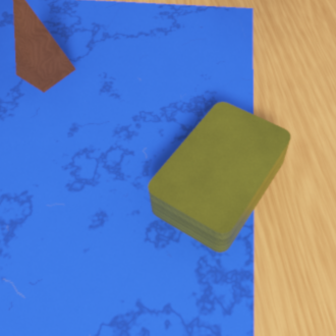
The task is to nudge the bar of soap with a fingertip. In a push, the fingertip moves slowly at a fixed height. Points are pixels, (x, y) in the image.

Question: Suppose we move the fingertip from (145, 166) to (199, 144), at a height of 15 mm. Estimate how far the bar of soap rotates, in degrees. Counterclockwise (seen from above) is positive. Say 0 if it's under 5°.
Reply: -15
